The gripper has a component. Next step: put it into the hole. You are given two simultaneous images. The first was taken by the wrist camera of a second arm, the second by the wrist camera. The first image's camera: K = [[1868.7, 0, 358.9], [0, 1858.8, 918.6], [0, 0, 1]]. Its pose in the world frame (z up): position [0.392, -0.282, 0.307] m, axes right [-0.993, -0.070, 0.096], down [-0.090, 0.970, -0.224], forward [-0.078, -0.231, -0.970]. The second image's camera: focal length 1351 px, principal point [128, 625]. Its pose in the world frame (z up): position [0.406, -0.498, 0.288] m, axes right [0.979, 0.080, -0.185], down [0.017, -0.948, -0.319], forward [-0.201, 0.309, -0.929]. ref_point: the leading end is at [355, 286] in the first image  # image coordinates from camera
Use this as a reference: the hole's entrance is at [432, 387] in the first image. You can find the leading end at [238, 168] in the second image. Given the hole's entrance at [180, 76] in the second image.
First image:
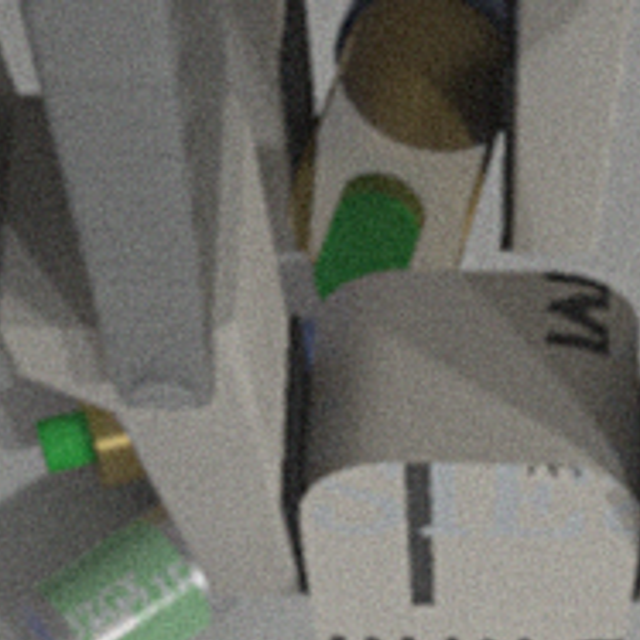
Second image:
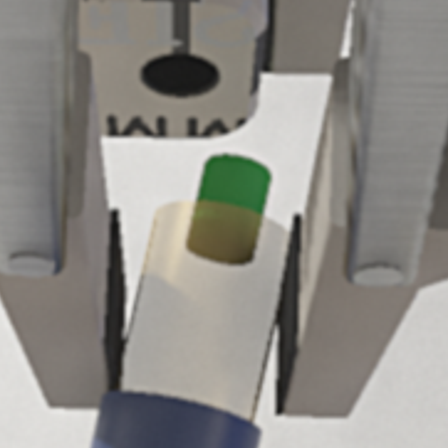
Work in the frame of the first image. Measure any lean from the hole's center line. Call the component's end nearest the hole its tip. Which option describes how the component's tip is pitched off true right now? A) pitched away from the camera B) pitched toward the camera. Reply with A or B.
B
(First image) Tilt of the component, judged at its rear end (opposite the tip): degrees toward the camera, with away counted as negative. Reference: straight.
-5°
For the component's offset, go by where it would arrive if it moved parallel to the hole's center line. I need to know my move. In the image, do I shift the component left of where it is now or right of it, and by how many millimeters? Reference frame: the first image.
Right of it, 8.1 mm
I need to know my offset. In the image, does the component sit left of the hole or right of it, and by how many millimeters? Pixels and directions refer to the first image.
Left of it, 8.1 mm
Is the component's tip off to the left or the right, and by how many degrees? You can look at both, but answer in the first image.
The left, 11°
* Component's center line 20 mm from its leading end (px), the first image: [401, 153]
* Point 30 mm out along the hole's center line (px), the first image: [443, 152]
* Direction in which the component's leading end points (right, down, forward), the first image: [-0.24, 0.86, -0.46]
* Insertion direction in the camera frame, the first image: [-0.05, 0.92, -0.39]
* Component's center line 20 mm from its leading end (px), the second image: [204, 316]
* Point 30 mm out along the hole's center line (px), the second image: [170, 292]
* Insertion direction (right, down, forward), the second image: [0.05, -0.99, 0.15]
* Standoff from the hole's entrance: 12.6 mm
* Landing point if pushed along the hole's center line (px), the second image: [242, 78]
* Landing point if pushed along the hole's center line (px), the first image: [348, 388]
